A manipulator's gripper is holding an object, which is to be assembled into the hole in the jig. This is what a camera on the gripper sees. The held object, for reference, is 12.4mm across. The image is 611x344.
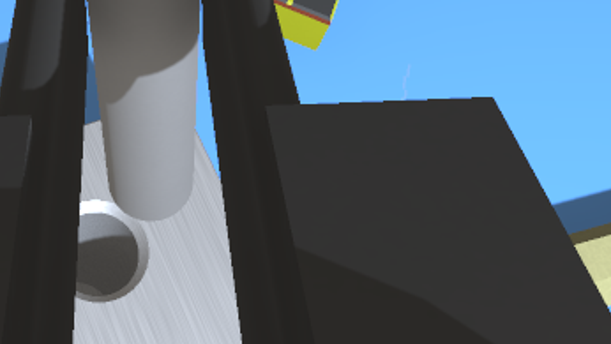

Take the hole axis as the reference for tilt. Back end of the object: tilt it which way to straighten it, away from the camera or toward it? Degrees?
Away from the camera, 4.6°

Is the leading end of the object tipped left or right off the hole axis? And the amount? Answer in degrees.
right, 8.7°

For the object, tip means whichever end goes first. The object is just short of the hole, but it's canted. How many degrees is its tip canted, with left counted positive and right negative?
-8.7°

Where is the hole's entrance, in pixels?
[97, 250]

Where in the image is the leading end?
[150, 179]

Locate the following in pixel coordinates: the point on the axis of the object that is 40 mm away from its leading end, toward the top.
[145, 47]

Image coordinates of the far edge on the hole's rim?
[111, 211]

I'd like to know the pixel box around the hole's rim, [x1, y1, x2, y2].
[54, 208, 140, 293]

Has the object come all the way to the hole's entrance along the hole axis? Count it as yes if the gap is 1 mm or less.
no

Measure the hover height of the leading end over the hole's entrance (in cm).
2.87 cm

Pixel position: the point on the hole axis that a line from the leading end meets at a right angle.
[120, 177]

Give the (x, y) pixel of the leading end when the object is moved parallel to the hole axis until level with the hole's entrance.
[124, 251]
